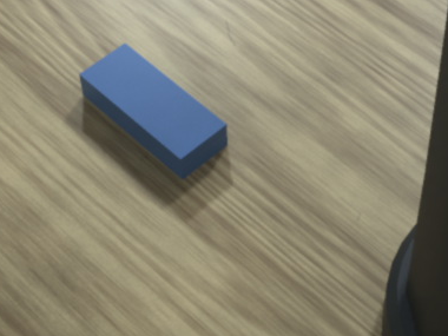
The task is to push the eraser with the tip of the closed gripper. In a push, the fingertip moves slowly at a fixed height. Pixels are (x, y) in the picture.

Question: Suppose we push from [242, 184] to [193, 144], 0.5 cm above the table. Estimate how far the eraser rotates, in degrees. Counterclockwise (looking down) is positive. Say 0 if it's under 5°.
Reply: 0
